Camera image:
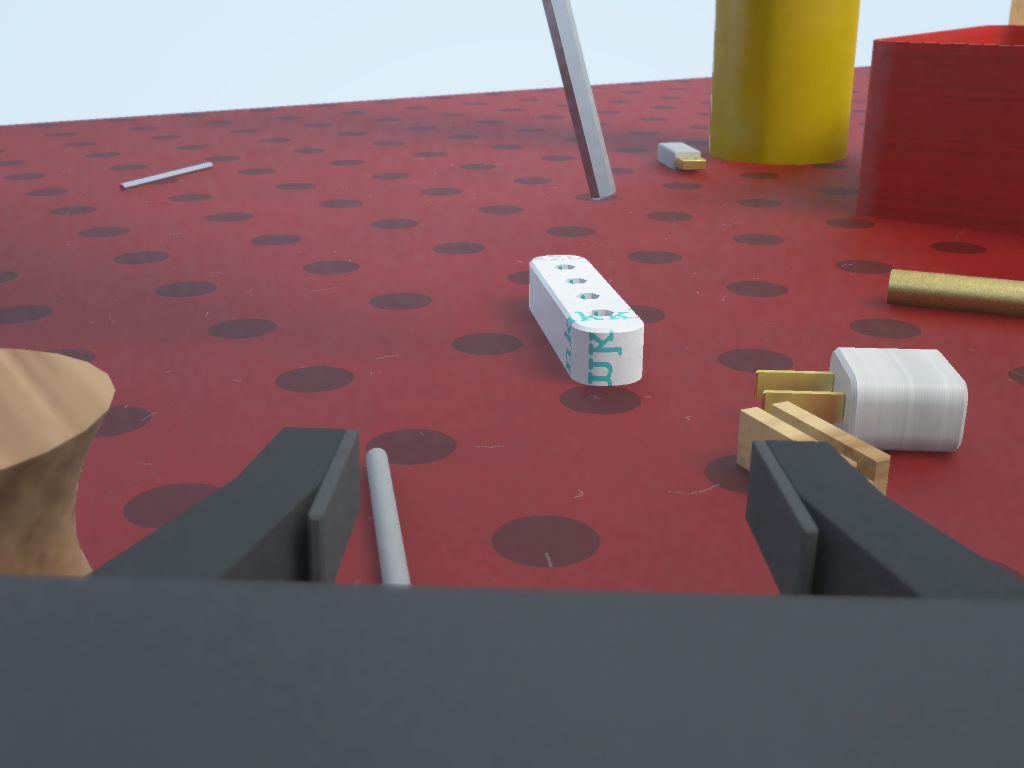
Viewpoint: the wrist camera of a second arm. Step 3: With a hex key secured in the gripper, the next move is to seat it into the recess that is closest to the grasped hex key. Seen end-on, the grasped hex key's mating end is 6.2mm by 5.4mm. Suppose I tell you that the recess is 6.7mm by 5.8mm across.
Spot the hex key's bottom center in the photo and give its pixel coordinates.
(604, 196)

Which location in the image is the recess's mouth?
(601, 312)

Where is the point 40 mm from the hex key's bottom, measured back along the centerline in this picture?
(562, 26)

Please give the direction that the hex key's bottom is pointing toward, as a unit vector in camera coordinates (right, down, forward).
[0.26, 0.92, 0.30]

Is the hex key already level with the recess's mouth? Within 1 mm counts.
No

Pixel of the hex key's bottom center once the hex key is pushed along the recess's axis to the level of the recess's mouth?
(601, 312)

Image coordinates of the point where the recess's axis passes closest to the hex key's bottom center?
(604, 196)

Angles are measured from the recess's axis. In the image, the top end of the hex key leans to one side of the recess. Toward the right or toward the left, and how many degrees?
Toward the left, 15°

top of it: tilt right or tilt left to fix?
right

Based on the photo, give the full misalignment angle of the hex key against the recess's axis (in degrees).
15 deg
